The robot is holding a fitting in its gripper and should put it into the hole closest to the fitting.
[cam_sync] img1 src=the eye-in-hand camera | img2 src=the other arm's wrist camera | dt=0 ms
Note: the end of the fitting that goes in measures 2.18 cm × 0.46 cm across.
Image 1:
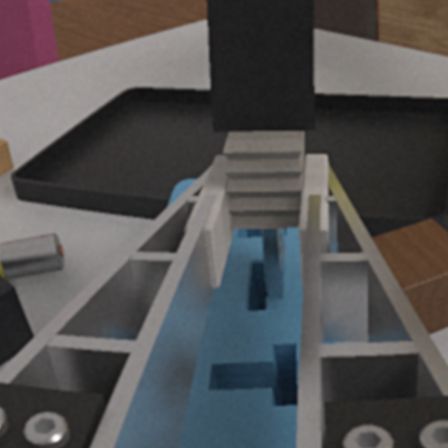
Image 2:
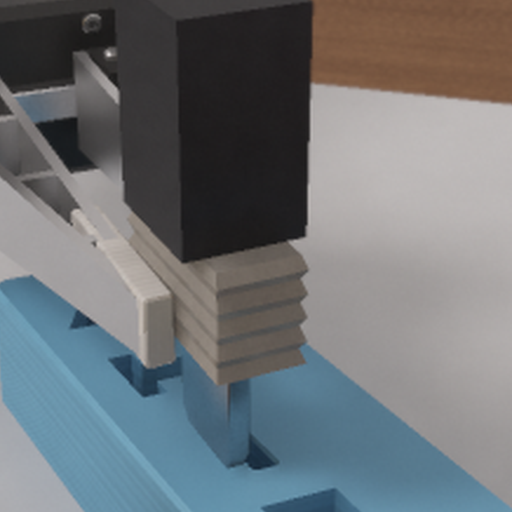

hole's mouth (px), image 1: (258, 283)
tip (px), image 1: (277, 280)
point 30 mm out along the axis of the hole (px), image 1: (243, 188)
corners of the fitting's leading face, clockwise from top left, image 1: (271, 263), (285, 263), (283, 298), (268, 299)
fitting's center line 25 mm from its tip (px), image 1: (271, 197)
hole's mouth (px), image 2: (240, 440)
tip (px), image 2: (215, 441)
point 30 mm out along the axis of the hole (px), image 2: (241, 298)
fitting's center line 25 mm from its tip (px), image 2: (214, 329)
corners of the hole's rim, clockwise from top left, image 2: (205, 418), (227, 413), (278, 463), (255, 468)
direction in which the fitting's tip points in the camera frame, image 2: [-0.01, 0.85, 0.53]
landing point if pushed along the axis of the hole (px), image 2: (215, 445)
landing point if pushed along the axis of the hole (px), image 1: (277, 283)
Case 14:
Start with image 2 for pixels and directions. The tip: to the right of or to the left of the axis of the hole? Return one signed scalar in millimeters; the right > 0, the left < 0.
-4.9
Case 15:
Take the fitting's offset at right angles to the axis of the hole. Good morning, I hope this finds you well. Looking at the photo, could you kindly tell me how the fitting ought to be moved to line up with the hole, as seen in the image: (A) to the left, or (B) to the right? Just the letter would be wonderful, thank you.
B
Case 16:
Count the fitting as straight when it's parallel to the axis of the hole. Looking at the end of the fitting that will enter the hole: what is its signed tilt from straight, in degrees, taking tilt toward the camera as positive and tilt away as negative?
-6°
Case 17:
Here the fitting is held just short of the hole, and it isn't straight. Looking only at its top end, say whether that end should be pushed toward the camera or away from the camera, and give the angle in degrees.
Away from the camera, 6°
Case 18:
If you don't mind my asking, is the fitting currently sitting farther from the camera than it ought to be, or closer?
closer
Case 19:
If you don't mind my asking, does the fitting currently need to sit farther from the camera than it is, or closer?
farther
